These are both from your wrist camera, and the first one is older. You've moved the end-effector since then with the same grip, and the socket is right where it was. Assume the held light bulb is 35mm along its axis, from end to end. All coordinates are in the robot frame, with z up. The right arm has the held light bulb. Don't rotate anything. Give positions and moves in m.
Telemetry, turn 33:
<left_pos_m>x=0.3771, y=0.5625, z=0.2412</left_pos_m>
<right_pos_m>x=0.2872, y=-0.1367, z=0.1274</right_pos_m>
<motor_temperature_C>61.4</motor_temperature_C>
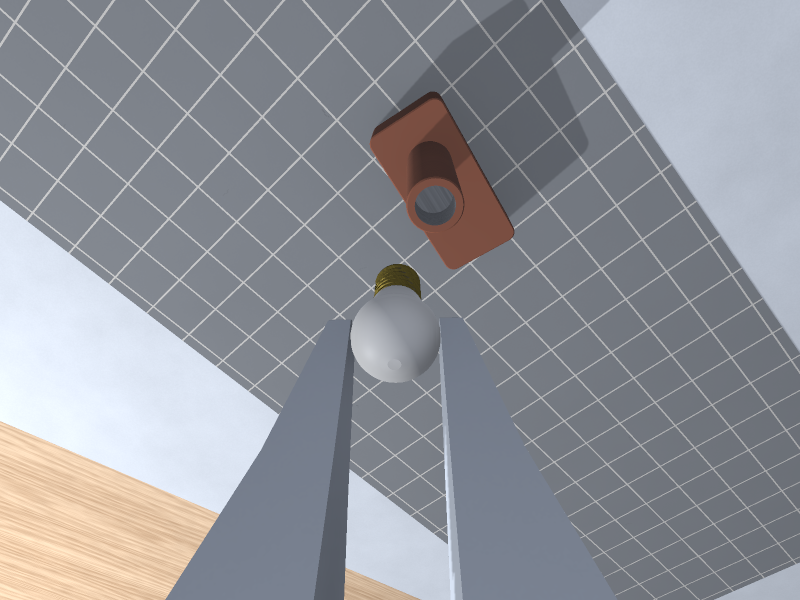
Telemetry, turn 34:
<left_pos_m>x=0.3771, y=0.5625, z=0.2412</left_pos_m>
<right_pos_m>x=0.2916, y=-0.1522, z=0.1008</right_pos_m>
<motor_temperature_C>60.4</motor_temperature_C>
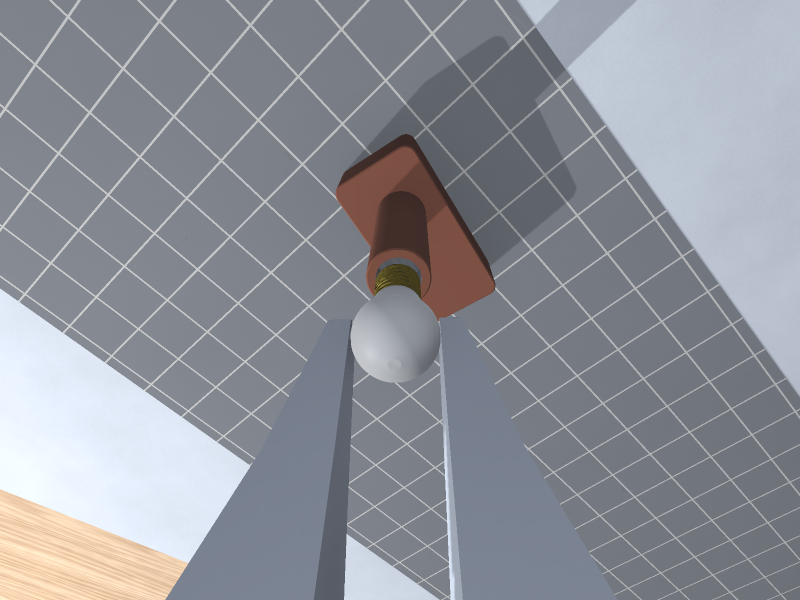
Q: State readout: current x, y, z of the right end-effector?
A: x=0.2916, y=-0.1522, z=0.1008

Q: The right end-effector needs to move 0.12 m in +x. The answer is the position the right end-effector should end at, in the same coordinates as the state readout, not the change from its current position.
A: x=0.4116, y=-0.1522, z=0.1008

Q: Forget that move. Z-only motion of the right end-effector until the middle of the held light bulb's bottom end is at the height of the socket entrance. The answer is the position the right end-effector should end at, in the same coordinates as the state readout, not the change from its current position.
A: x=0.2916, y=-0.1522, z=0.0951
